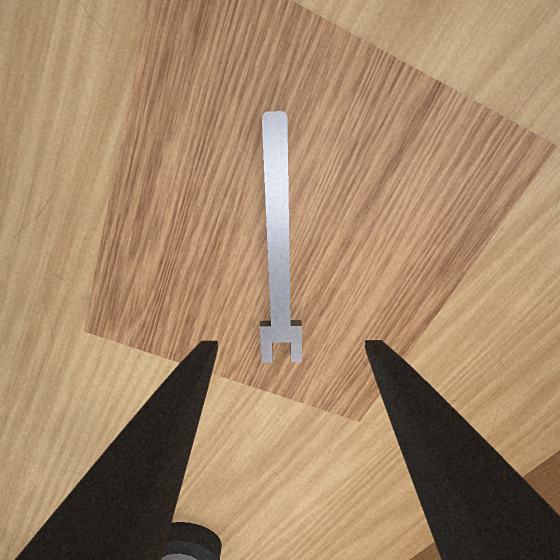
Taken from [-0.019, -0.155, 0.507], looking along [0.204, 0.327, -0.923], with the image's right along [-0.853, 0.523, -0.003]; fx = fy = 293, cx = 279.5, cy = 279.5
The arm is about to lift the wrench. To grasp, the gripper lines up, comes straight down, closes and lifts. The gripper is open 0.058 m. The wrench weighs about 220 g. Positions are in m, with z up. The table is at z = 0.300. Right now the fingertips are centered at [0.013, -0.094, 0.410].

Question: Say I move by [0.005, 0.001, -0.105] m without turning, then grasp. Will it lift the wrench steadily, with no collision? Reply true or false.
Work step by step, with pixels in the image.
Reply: Open fingertips: [241, 263] and [321, 263]
Their height above the table: 0.005 m
Way in: clear.
The fingers overlap it by 0.004 m from their tips.
Width at the pads: 0.014 m
Once gripped, the pads press on it head-on.
Weight: about 220 g
Center of mass: [279, 267], 0.003 m horizontally from the middle of where it's gripped
The pads can hold that.
Answer: true

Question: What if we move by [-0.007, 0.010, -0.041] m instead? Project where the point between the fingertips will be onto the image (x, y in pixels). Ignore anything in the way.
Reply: [309, 306]

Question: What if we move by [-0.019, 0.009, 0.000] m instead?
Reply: [344, 339]

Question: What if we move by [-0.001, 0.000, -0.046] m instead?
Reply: [289, 293]

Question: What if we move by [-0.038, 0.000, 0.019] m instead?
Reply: [399, 325]

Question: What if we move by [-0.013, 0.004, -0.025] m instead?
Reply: [319, 307]

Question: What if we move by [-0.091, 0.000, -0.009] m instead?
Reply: [507, 219]

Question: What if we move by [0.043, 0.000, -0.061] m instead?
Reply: [227, 316]
